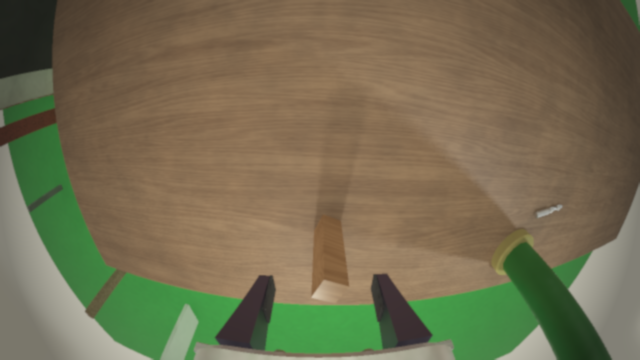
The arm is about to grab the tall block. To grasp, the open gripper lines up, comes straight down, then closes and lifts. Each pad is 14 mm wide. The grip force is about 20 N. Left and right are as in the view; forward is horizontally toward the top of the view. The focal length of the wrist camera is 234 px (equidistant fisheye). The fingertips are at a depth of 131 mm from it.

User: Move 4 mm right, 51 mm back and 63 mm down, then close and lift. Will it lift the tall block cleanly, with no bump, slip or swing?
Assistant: Yes

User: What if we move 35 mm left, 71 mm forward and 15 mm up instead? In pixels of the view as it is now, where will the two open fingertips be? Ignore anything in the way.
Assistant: [177, 187] and [311, 186]

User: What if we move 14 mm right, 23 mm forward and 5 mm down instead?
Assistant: [295, 250] and [398, 247]

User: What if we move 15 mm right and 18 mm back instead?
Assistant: [301, 301] and [390, 297]

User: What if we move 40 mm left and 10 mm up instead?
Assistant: [209, 287] and [304, 295]
